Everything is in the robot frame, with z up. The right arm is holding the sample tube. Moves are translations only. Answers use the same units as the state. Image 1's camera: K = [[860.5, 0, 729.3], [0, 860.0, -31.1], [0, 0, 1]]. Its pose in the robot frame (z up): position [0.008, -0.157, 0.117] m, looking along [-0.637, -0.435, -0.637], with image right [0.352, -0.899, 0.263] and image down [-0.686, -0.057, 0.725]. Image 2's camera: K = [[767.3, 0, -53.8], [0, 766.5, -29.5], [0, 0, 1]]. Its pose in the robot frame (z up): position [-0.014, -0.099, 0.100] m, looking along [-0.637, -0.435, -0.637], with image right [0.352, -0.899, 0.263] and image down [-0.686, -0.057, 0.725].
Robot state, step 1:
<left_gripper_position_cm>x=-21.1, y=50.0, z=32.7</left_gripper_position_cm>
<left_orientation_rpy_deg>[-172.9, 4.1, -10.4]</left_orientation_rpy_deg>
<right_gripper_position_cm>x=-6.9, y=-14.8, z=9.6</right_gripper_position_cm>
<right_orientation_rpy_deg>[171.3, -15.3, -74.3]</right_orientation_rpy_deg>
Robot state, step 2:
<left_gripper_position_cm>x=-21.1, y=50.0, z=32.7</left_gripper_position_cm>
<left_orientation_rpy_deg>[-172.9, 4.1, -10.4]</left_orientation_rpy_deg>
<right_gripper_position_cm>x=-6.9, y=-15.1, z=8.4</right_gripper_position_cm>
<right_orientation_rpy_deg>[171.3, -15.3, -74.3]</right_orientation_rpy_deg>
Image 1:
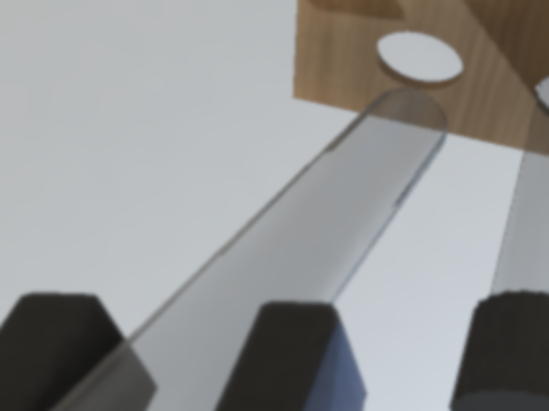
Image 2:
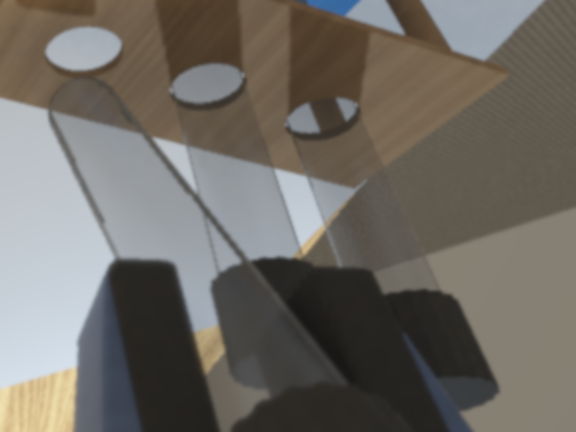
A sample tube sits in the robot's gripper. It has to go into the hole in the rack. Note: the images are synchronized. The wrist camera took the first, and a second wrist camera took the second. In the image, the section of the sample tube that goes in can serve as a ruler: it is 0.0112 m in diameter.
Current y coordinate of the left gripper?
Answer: 50.0 cm
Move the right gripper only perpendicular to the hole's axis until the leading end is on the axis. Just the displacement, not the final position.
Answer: x=0.4, y=0.1, z=0.0
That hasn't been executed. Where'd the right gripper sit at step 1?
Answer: x=-6.9, y=-14.8, z=9.6
